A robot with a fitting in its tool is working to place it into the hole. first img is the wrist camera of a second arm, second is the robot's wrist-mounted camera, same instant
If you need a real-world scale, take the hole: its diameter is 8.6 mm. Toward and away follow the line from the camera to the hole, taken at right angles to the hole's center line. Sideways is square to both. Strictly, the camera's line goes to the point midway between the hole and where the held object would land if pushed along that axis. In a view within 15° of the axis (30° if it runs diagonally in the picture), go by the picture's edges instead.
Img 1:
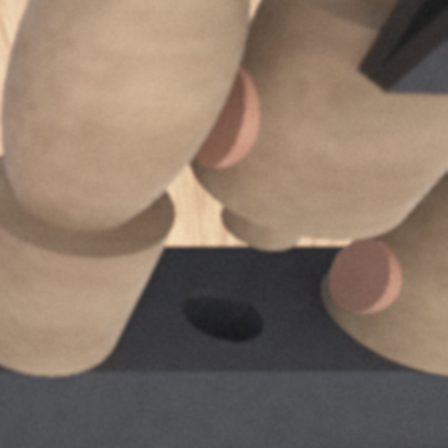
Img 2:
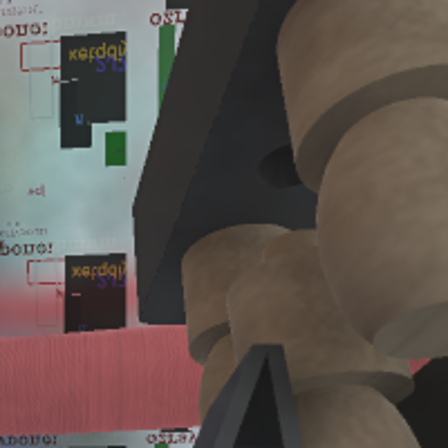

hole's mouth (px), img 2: x=291, y=165
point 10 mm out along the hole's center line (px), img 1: x=269, y=242
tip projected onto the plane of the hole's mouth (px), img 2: x=281, y=173
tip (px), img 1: x=259, y=225

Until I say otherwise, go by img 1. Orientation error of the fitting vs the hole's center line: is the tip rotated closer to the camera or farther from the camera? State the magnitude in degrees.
farther, 3.4 deg

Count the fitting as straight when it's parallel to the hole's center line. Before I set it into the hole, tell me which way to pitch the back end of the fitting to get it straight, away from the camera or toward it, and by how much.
Away from the camera by 3.4°
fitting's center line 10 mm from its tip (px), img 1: x=321, y=132
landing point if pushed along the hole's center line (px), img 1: x=206, y=309
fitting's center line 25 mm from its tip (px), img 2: x=332, y=432
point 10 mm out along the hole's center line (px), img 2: x=302, y=228
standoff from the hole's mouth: 11.6 mm
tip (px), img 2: x=293, y=246
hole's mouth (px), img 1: x=222, y=314

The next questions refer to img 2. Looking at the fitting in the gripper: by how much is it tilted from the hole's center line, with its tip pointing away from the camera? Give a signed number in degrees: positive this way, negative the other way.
-2.7

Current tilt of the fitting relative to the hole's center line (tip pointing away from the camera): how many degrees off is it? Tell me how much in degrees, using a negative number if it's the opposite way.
-2.7

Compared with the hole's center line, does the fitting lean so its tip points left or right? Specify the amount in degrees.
left, 2.2 deg
